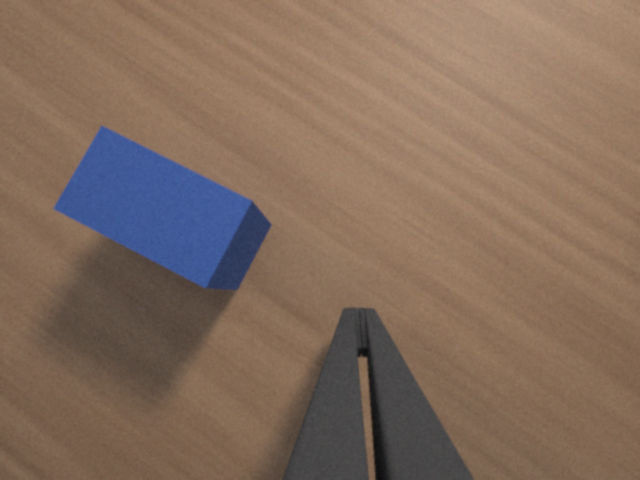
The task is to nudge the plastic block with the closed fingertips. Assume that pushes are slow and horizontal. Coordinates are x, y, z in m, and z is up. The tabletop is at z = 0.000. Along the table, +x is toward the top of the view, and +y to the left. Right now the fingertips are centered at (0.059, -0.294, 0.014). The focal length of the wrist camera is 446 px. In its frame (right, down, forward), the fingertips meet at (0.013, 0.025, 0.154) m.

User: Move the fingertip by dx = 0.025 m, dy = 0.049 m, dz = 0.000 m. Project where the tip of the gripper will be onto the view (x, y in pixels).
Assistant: (218, 239)

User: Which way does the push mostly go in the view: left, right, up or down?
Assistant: left

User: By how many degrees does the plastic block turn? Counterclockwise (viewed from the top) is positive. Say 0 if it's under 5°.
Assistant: 0
